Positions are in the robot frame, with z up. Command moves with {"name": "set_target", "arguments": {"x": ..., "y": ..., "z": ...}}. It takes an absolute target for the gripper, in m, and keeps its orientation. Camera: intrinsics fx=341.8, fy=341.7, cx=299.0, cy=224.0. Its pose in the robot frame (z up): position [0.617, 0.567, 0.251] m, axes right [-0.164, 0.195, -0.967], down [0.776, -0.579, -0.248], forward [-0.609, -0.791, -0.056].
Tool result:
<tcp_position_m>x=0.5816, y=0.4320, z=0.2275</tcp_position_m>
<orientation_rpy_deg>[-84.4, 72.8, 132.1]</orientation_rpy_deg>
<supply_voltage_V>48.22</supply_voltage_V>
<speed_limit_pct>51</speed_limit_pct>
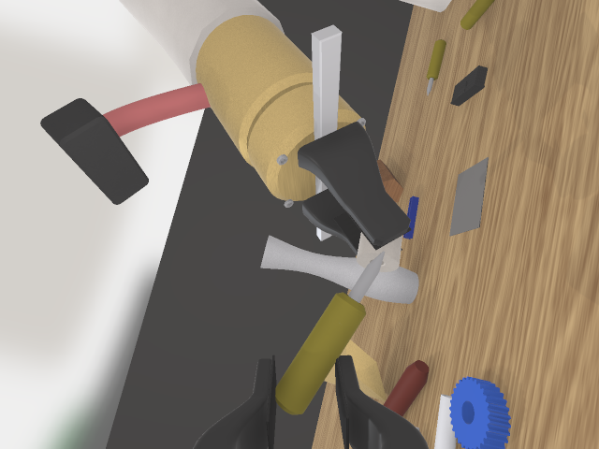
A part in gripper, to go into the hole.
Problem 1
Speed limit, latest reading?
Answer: 51%
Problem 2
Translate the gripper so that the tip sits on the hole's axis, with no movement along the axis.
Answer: {"name": "set_target", "arguments": {"x": 0.5799, "y": 0.4205, "z": 0.2257}}
